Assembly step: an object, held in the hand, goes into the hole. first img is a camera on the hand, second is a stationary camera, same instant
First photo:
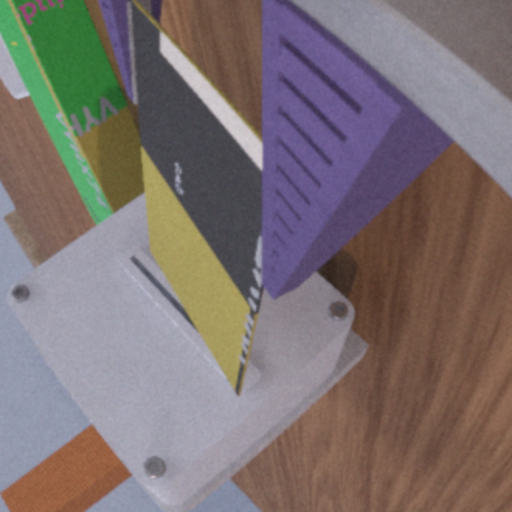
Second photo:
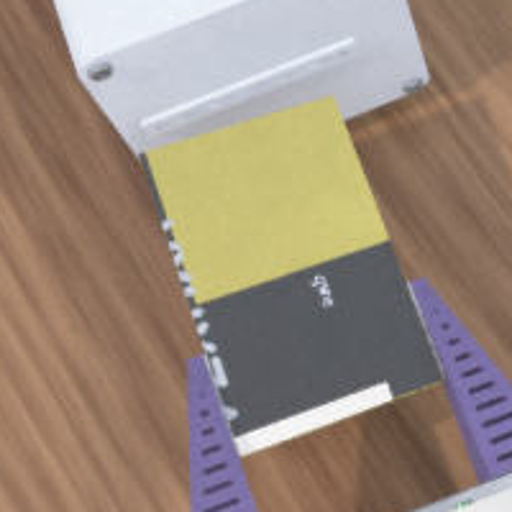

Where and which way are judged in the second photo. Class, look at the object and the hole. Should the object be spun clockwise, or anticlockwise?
anticlockwise
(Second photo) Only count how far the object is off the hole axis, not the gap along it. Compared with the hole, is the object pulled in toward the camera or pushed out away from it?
Pulled in
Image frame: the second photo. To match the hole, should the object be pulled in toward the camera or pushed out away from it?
Pushed out
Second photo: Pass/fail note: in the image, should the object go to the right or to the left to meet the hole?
To the right
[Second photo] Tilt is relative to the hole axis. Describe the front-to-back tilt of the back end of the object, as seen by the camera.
Leaning away from the camera
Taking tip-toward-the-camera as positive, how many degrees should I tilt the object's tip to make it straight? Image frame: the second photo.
-6 degrees
